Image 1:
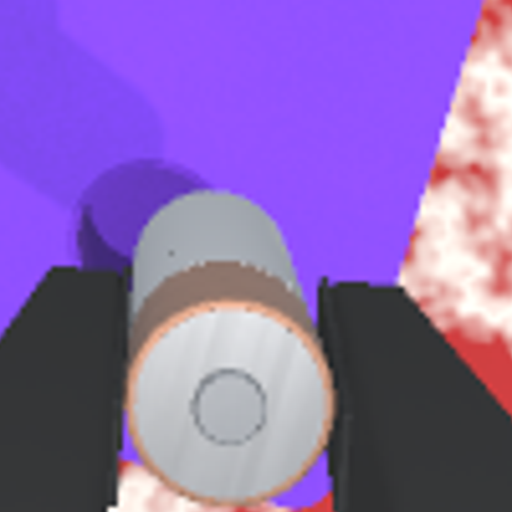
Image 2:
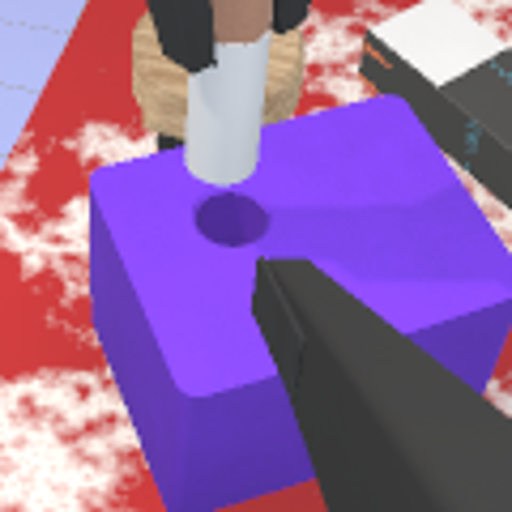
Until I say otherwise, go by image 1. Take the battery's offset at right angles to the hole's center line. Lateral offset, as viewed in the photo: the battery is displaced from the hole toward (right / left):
Right
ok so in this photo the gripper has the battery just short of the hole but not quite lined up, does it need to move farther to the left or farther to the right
farther to the left
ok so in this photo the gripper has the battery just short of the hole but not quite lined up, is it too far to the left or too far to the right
too far to the right
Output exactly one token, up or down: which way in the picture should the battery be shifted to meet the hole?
down
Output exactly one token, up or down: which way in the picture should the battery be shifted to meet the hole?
down
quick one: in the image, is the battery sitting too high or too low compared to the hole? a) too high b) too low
a
